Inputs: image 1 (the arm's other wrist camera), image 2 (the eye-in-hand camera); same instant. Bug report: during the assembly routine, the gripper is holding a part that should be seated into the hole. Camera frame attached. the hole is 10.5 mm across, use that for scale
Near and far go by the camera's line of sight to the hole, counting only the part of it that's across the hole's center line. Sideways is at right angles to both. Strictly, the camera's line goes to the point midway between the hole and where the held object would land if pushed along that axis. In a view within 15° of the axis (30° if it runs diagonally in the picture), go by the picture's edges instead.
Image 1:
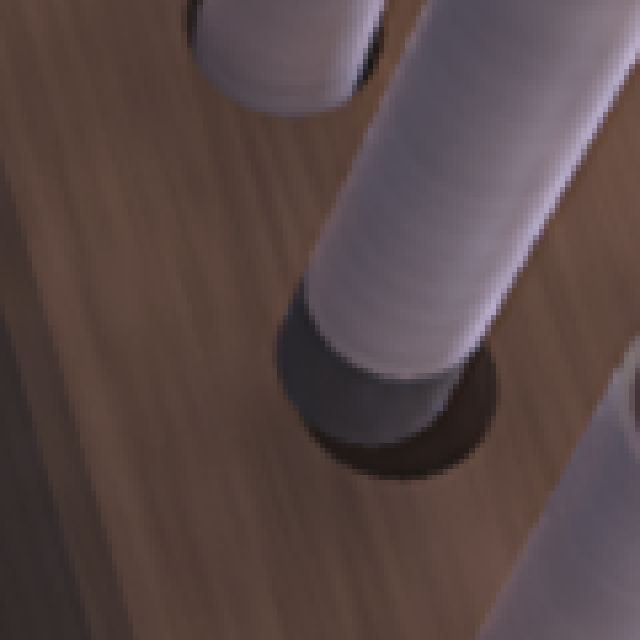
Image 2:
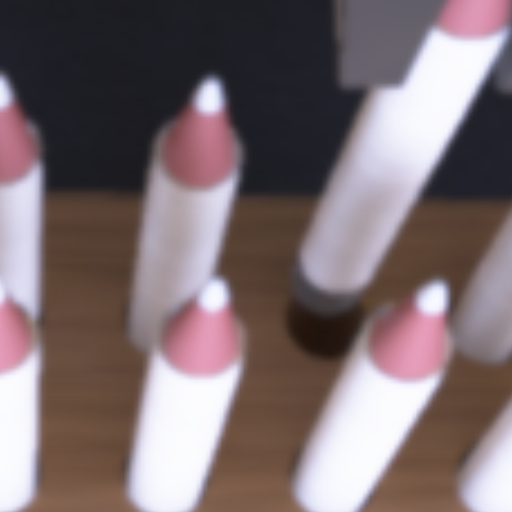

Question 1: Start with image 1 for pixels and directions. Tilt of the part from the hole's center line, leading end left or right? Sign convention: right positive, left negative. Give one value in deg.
-2
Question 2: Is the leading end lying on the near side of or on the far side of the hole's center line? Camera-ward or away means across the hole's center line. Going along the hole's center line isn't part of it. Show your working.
Image 1: leading end at (359, 368), hole at (394, 382)
Image 2: leading end at (325, 282), hole at (326, 320)
Let g be the gap along the axis, d the offset away from image 1's camera, and s the offset to the right in image 1
s ≈ -1.9 mm
In image 1 it looks 0.0 mm out along the axis: 0.39 g + 0.92 d + 0.01 s = 0.0
In image 2 it looks 4.4 mm out along the axis: 0.38 g - 0.21 d - 0.9 s = 4.4
Solving: g = 5.7 mm, d = -2.4 mm
Answer: Near side
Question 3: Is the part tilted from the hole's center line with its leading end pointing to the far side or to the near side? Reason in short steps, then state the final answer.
Leading end at (359, 368)
30 mm back along its center line: (491, 105)
If it were straight, that would be at (459, 116)
The difference has a component of 23.2 px to the far side
At about 20.58 px/mm, that's 23.2 / 20.58 = 1.1 mm
Its back end leans asin(1.1 / 30) = 2° that way, so its leading end points to the near side
Answer: Near side
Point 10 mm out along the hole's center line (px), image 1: (426, 308)
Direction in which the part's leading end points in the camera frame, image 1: [-0.11, 0.44, 0.89]
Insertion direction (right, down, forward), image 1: [-0.06, 0.42, 0.91]
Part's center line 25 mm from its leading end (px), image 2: (360, 212)
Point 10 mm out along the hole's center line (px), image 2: (338, 292)
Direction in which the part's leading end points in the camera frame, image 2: [-0.05, 0.34, 0.94]
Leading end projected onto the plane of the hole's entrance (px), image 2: (319, 298)
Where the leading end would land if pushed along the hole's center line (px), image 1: (342, 409)
